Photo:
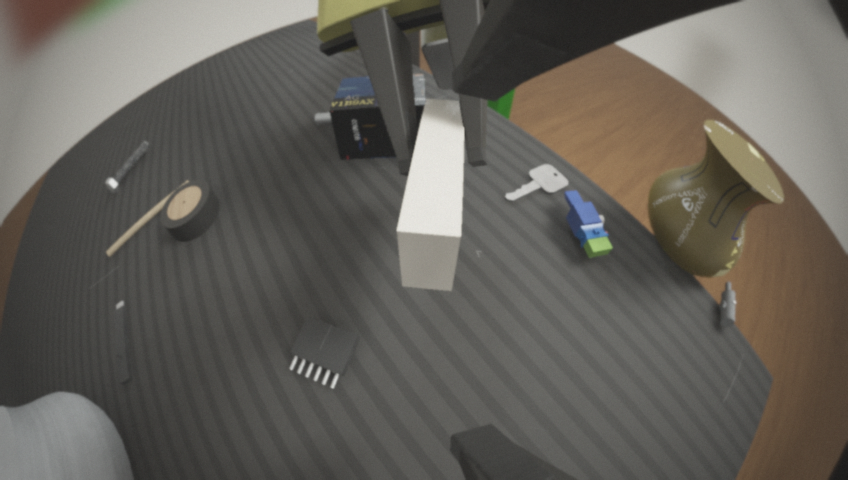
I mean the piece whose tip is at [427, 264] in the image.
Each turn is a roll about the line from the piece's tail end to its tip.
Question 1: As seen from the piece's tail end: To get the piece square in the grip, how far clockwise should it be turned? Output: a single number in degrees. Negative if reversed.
17.8

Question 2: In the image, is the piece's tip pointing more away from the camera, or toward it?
Toward

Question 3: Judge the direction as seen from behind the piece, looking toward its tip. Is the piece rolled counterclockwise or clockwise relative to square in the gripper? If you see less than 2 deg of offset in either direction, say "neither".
Counterclockwise
